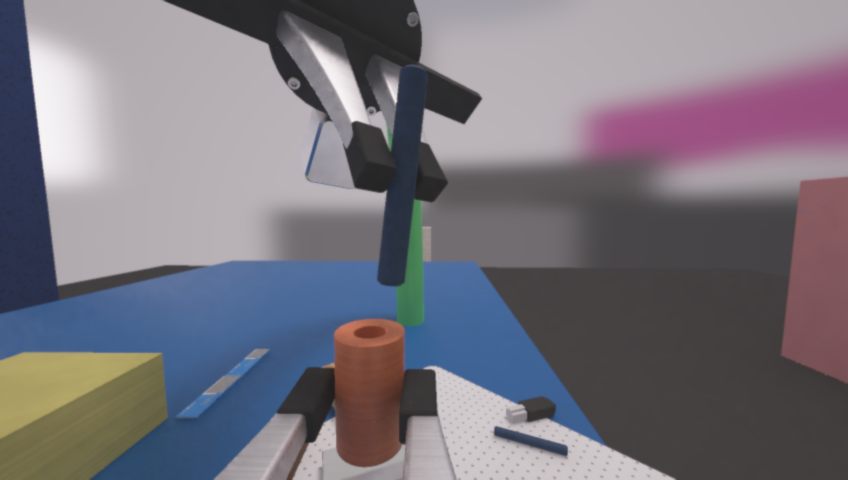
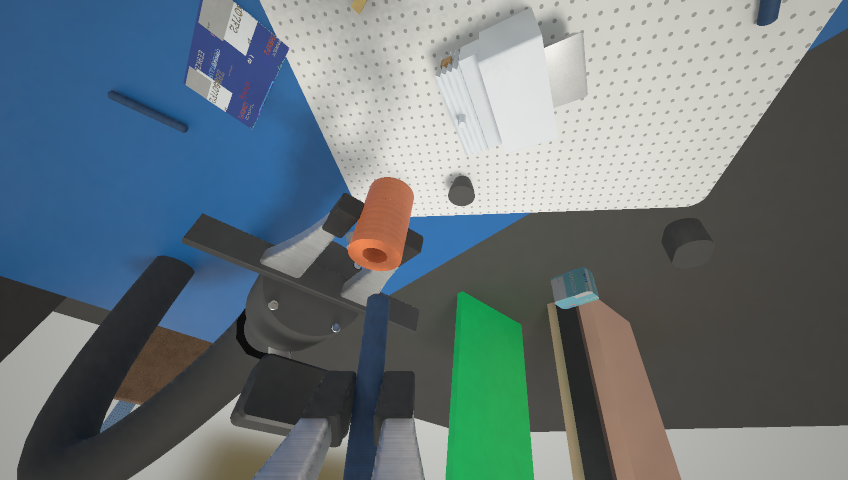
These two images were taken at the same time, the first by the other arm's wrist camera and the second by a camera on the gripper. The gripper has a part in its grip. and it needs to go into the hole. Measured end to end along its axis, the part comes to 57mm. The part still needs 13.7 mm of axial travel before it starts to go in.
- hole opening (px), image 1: (370, 331)
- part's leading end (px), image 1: (390, 284)
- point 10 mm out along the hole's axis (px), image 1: (369, 296)
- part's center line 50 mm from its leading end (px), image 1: (411, 96)
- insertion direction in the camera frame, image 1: [-0.01, 1.00, 0.10]
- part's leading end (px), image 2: (378, 297)
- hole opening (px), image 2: (374, 256)
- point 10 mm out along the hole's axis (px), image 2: (367, 280)
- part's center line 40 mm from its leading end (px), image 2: (363, 441)
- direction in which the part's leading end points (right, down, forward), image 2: [0.00, -0.78, 0.62]
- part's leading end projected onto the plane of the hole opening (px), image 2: (387, 264)
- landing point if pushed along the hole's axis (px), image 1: (390, 333)
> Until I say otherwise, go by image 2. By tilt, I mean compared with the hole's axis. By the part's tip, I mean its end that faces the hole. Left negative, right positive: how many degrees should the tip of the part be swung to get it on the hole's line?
7°
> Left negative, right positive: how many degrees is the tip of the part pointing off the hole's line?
-7°
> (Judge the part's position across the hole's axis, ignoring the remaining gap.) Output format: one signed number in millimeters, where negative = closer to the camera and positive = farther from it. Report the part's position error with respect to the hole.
3.1
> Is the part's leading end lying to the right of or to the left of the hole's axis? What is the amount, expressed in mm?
right, 5.0 mm
